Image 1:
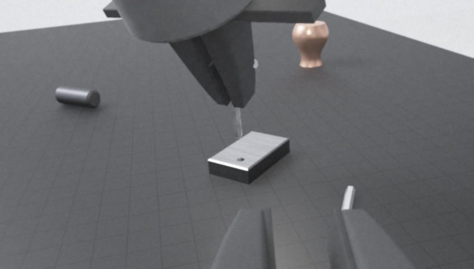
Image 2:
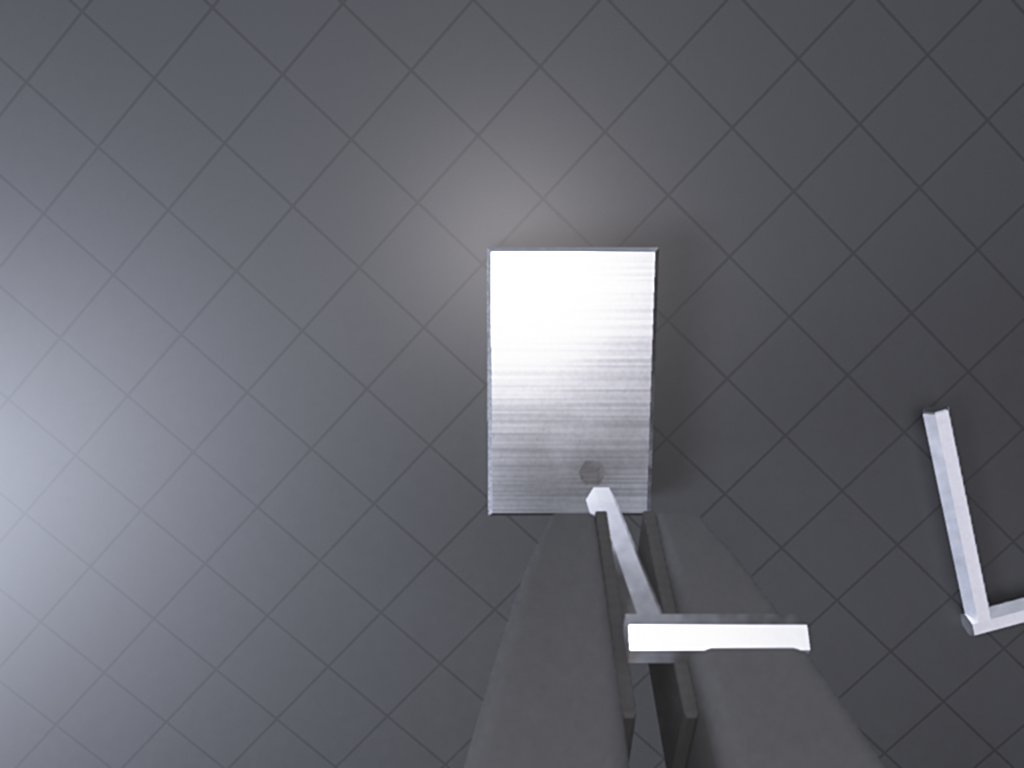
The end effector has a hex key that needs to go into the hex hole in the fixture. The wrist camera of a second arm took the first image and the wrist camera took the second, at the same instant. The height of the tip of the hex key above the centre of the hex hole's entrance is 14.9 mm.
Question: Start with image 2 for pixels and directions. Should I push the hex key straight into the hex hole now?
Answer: Yes. It's lined up and straight, so slide it straight in.

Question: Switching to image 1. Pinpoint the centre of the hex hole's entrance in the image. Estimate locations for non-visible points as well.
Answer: [240, 159]

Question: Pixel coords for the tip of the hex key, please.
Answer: [238, 137]

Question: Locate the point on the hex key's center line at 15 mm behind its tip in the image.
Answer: [236, 113]

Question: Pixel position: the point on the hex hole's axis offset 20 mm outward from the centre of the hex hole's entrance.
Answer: [237, 129]

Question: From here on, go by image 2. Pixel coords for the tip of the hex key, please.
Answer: [600, 499]

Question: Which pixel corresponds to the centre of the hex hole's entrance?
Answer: [592, 472]

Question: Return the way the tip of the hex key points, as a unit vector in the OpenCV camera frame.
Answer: [0.00, -0.17, 0.98]

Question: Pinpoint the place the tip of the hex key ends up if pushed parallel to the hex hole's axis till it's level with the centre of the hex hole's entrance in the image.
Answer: [591, 472]

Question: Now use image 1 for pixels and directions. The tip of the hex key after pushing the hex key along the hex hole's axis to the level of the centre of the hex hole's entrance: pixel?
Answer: [240, 159]
